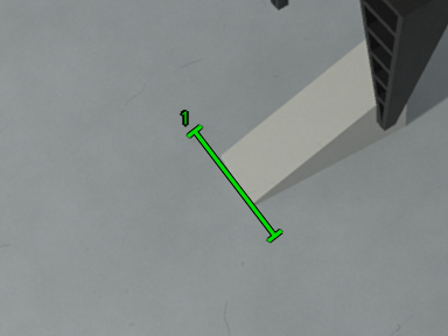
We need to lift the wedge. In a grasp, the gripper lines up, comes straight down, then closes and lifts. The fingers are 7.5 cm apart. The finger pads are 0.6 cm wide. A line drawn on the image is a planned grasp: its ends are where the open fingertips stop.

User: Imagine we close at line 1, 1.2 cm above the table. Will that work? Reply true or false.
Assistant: false
